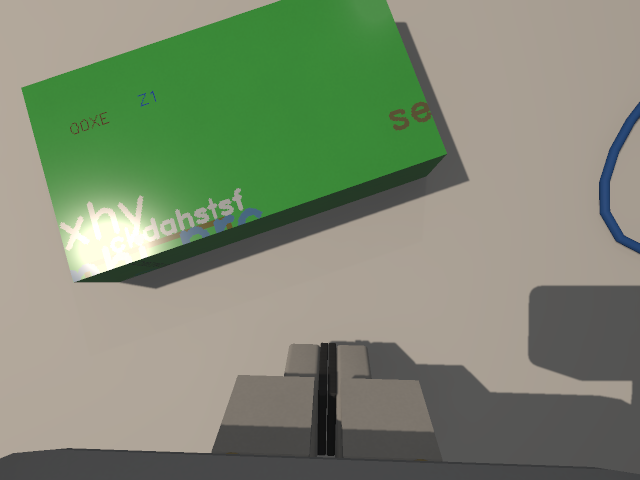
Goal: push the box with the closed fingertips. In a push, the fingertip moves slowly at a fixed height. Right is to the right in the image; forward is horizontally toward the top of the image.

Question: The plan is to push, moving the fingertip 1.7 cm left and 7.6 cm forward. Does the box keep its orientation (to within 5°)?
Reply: No.

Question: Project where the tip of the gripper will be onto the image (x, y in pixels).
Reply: (277, 141)

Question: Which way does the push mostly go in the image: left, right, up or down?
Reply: up

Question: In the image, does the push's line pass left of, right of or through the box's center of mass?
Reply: Right of it
